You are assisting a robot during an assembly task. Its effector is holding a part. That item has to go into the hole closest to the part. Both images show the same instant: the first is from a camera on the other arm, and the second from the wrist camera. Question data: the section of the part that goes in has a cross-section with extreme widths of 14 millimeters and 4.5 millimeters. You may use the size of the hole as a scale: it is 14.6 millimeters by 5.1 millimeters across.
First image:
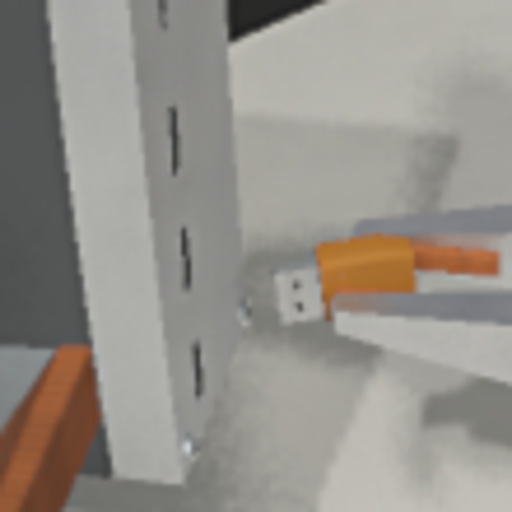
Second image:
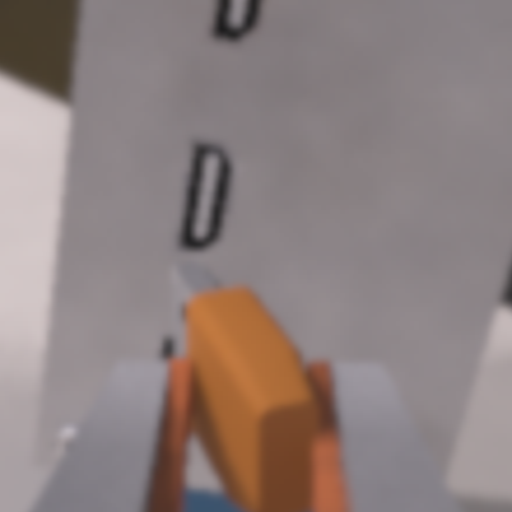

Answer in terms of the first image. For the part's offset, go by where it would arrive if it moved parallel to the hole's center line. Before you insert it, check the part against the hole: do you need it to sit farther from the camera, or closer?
Closer
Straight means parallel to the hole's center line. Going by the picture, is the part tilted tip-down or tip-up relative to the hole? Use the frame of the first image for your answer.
tip-down
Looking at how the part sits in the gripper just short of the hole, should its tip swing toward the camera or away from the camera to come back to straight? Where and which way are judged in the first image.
Its tip should swing 14° away from the camera.
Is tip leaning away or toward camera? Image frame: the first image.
toward
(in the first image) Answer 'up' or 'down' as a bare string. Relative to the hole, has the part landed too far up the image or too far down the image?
down
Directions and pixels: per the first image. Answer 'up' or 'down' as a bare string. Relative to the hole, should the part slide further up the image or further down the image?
up
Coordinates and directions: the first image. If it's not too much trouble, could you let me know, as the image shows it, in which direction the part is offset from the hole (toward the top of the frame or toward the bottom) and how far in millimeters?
Toward the bottom of the frame, 4.6 mm
